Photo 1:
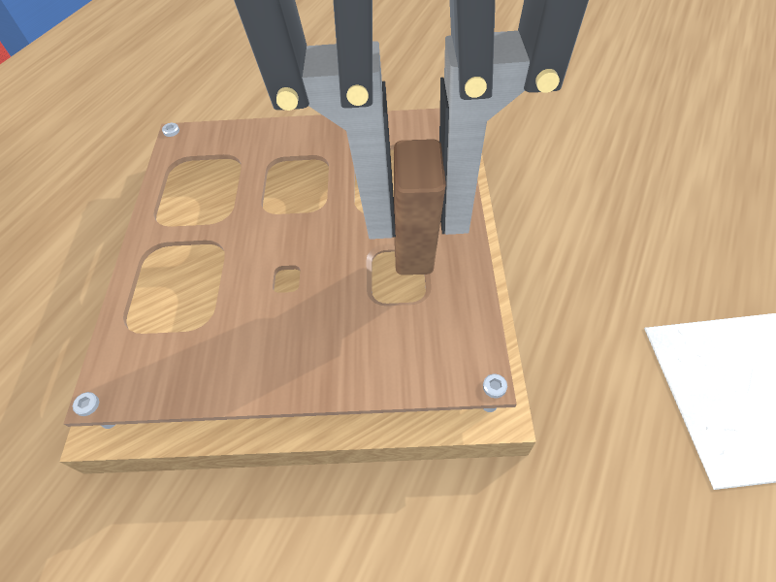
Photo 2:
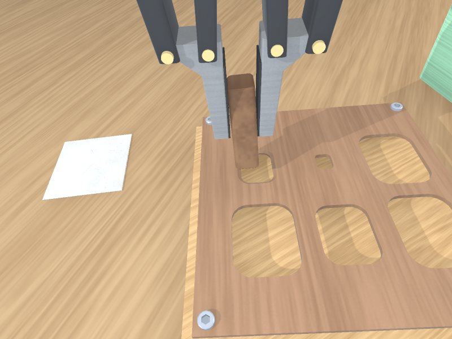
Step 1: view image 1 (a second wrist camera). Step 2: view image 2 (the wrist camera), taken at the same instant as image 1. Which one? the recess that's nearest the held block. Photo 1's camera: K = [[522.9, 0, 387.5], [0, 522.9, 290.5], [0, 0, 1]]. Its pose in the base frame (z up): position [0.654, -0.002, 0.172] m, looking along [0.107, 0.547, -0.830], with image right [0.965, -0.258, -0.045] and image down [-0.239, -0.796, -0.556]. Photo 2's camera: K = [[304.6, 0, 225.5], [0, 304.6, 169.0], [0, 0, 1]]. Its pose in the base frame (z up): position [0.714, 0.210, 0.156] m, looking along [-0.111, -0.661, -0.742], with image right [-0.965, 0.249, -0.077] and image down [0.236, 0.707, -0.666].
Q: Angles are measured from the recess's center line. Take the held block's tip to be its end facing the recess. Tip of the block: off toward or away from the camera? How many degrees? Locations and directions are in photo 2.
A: Toward, 8°
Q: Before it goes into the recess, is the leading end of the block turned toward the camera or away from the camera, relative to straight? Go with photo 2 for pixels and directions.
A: toward
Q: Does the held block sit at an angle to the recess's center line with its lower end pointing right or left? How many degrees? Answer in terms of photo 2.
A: 2° right
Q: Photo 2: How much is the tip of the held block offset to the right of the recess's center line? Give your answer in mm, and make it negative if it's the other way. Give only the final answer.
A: -5
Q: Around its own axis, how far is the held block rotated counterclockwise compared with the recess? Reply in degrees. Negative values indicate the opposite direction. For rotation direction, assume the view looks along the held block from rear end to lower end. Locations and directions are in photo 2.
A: 0
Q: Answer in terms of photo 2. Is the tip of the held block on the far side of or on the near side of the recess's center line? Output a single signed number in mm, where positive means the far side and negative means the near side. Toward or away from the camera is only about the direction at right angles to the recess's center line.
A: -2
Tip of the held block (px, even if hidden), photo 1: [413, 253]
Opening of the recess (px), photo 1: [398, 273]
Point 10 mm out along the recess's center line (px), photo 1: [397, 255]
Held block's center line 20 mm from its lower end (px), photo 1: [415, 219]
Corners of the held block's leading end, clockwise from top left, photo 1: [395, 233], [428, 232], [432, 273], [397, 274]
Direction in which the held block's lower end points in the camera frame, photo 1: [0.01, 0.43, 0.90]
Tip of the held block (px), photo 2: [246, 159]
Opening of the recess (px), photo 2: [256, 165]
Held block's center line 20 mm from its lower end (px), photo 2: [244, 128]
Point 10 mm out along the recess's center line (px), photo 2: [256, 153]
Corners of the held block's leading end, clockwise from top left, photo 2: [236, 152], [255, 150], [258, 167], [236, 169]
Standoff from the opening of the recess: 8 mm
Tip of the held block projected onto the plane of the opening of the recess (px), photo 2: [247, 169]
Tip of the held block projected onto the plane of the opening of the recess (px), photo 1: [413, 267]
